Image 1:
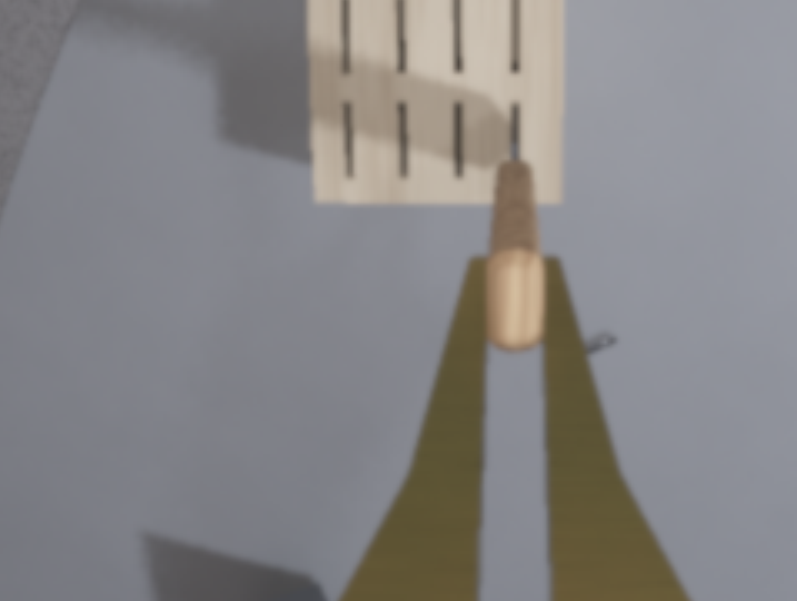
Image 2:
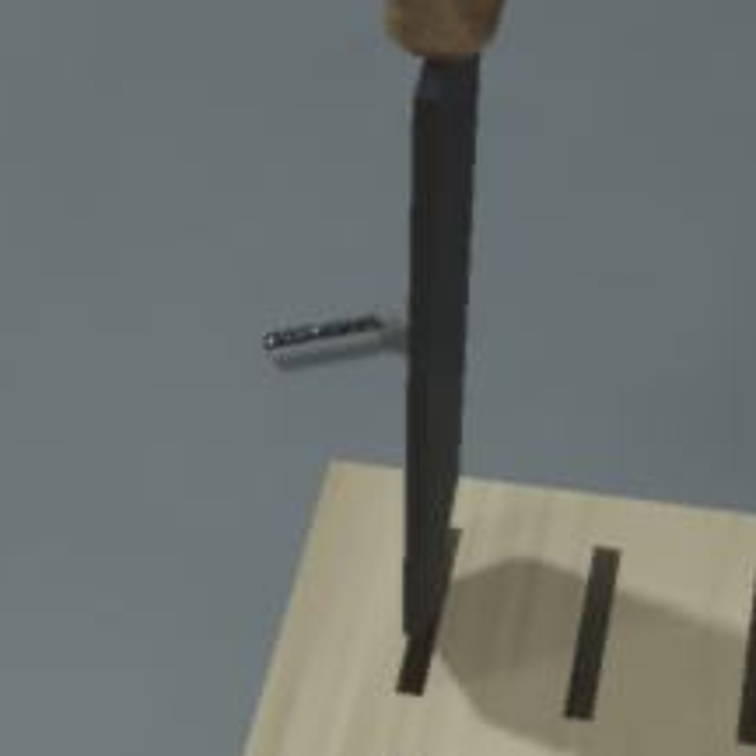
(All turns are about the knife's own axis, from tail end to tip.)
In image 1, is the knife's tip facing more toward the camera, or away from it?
away
